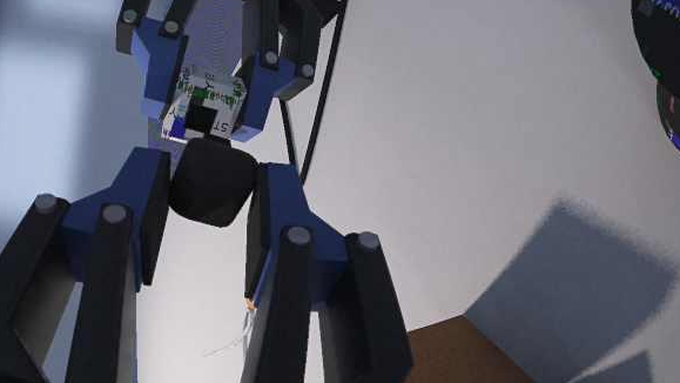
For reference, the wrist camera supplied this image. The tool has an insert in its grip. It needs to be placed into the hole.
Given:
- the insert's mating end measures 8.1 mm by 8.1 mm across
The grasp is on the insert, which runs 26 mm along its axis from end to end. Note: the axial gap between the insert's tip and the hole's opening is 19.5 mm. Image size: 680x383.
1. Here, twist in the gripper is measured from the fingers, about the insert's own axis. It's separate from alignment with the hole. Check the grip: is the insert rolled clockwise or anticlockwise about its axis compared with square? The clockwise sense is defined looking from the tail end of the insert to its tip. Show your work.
Across its tip, its midline runs from (200, 142) to (225, 149)
Square in the fingers, that would run from (199, 144) to (225, 146)
So it's rolled about 16° clockwise
=> clockwise
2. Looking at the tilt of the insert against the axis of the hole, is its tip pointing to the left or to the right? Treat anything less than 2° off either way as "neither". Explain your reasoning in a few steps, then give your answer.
Tip at (212, 145)
20 mm back along its center line: (211, 193)
If it were straight, that would be at (216, 183)
The difference has a component of 5.8 px to the left
At about 3.96 px/mm, that's 5.8 / 3.96 = 1.5 mm
Its tail end leans asin(1.5 / 20) = 4° that way, so its tip points to the right
=> right
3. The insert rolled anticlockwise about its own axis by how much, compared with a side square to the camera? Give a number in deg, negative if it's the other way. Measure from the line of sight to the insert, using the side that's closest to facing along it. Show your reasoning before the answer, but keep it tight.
Across its tip, its midline runs from (200, 142) to (225, 149)
Square to the camera, that would run from (199, 145) to (226, 146)
So it's rolled about 19° clockwise
=> -19
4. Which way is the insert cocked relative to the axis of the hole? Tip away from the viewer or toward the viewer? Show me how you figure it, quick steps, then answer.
If it were straight, the insert would be seen about 29° from end-on
It's seen about 38° from end-on
Its tail end leans 38 - 29 = 9° away from the viewer, so its tip points toward the viewer
=> toward
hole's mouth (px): (200, 118)
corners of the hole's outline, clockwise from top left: (191, 103), (217, 110), (209, 133), (184, 126)
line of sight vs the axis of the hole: 24°
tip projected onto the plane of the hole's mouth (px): (210, 118)
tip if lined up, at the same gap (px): (201, 146)
